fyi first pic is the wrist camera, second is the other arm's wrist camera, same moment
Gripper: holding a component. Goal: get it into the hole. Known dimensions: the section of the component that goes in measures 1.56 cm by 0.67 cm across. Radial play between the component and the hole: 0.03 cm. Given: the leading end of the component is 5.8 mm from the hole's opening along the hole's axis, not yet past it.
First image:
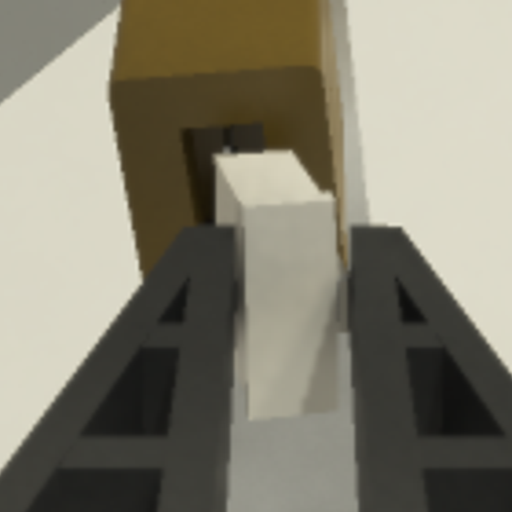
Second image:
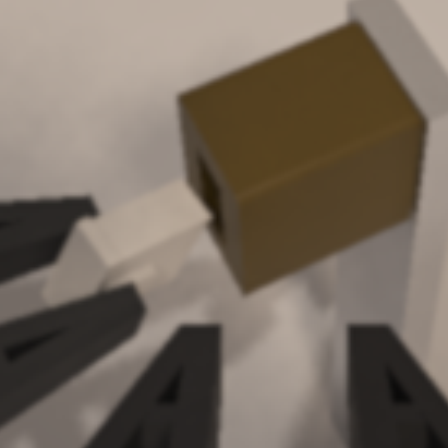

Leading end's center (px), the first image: [254, 239]
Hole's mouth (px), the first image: [231, 198]
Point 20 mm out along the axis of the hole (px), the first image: [223, 358]
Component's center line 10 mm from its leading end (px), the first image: [274, 277]
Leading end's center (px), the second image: [179, 228]
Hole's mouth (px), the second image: [211, 198]
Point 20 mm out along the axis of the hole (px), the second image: [75, 259]
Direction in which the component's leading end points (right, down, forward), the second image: [0.71, -0.28, 0.65]
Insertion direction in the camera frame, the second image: [0.89, -0.37, 0.26]
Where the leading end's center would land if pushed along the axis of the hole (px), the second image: [218, 211]
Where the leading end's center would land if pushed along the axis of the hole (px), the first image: [255, 196]
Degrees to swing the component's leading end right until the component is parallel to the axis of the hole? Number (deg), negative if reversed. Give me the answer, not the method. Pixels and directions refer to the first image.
10
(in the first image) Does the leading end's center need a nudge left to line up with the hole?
Yes
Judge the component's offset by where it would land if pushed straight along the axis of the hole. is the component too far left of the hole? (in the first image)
no
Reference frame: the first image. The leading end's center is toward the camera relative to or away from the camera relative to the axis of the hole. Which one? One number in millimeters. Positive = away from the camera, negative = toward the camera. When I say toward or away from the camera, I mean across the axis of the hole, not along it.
-0.3
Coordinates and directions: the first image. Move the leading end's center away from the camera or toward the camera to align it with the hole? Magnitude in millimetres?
0.3 mm away
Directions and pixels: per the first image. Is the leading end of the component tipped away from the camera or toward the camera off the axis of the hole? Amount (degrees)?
23 degrees away
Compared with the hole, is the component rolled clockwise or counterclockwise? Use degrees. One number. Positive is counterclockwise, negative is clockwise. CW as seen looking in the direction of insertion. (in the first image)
-7
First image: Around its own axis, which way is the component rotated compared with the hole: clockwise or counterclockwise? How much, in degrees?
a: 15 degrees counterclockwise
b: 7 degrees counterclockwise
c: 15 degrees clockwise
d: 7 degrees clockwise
d
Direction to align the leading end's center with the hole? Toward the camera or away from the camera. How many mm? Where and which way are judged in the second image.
1.0 mm away
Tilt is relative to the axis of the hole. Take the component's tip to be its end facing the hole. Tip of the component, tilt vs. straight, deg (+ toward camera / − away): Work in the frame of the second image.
-25°
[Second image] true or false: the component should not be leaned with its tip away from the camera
true
